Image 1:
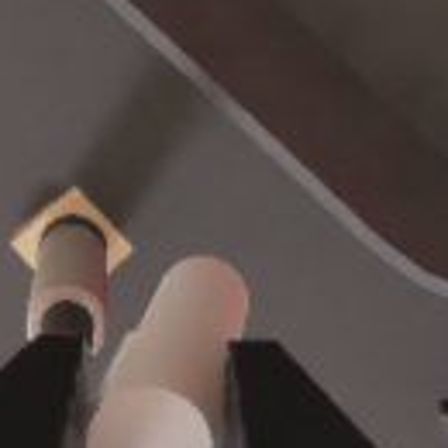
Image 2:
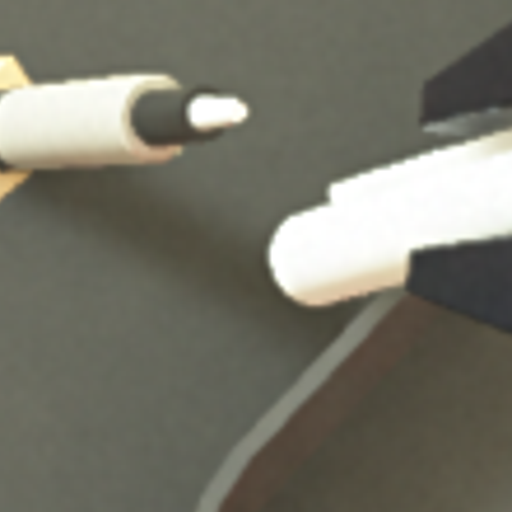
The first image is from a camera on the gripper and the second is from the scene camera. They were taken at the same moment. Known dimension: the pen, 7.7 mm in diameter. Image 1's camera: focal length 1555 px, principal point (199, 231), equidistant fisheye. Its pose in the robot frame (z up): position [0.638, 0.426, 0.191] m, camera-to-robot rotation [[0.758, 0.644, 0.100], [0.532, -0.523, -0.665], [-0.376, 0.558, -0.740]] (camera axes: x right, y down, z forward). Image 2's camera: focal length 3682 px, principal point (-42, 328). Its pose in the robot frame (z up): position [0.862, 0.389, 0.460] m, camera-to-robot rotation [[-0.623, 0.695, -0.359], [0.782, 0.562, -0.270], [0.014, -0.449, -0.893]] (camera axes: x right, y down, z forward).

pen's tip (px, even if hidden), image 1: (63, 375)
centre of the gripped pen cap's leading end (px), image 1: (203, 300)
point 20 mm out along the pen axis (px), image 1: (60, 428)
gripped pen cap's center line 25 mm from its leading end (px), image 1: (183, 354)
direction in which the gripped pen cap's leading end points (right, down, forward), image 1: [0.09, -0.19, 0.98]
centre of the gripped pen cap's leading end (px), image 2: (310, 260)
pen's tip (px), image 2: (237, 111)
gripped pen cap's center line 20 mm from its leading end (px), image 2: (396, 235)
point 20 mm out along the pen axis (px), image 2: (316, 105)
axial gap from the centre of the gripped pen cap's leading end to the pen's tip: 3.0 mm
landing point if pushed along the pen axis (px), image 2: (298, 260)
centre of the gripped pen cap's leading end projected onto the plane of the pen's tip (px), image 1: (201, 293)

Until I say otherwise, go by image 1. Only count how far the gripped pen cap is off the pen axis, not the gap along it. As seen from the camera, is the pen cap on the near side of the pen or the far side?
near

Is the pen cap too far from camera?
No

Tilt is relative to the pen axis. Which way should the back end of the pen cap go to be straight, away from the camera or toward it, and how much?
Away from the camera, 2 degrees.

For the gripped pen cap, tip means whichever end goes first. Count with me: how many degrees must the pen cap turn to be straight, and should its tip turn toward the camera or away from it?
2 degrees, toward the camera.

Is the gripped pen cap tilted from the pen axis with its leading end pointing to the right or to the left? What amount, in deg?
9 degrees right

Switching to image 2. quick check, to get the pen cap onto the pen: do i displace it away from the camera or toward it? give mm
toward the camera, 7.8 mm

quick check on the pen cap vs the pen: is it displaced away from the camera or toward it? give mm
away from the camera, 7.8 mm
